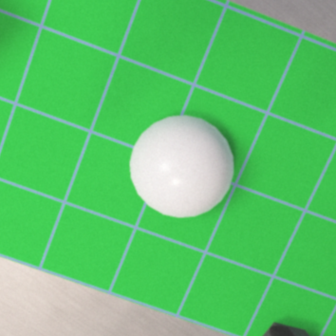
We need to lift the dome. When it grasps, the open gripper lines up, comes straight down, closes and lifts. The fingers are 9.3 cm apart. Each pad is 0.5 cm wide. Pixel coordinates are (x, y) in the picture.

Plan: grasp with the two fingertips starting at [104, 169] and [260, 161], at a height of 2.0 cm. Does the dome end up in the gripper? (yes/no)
no
